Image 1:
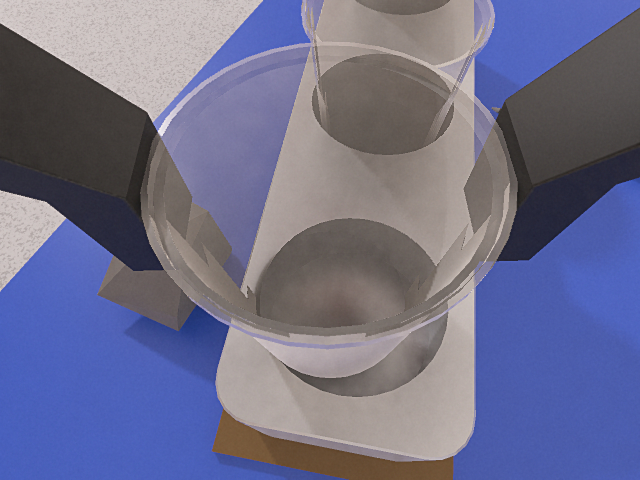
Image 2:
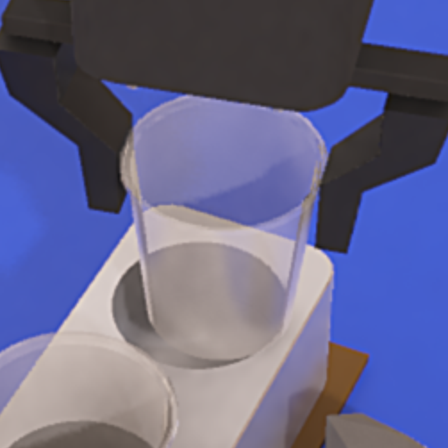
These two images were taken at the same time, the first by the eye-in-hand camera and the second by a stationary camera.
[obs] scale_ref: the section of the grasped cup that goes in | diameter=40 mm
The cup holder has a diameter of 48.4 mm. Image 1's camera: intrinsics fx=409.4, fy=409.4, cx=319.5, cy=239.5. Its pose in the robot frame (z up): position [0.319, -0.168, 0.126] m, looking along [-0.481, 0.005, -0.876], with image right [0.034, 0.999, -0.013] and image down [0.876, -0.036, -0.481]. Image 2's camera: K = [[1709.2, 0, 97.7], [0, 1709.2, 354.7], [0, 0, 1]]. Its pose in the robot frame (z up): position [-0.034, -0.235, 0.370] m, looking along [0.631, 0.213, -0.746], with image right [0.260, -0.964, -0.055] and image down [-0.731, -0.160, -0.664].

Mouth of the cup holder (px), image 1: (353, 297)
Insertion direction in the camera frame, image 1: [0.01, 0.48, 0.88]
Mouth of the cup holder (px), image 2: (198, 303)
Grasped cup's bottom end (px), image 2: (220, 305)
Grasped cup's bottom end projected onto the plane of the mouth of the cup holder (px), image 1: (330, 298)
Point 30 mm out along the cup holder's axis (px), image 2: (197, 224)
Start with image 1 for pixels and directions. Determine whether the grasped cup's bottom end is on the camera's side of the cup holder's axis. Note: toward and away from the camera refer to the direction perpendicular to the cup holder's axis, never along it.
Yes
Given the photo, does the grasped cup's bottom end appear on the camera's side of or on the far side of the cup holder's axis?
Camera's side
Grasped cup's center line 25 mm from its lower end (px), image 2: (221, 240)
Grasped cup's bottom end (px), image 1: (330, 297)
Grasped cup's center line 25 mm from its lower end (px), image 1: (328, 253)
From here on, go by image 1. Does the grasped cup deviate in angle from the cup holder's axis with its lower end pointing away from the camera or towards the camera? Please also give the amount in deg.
0°
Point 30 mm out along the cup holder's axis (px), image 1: (362, 242)
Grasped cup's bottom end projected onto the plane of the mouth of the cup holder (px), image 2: (220, 306)
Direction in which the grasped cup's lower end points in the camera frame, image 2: [0.04, 0.66, 0.75]
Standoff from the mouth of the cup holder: 1 mm
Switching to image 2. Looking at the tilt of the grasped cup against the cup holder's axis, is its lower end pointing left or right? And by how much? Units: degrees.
1° left
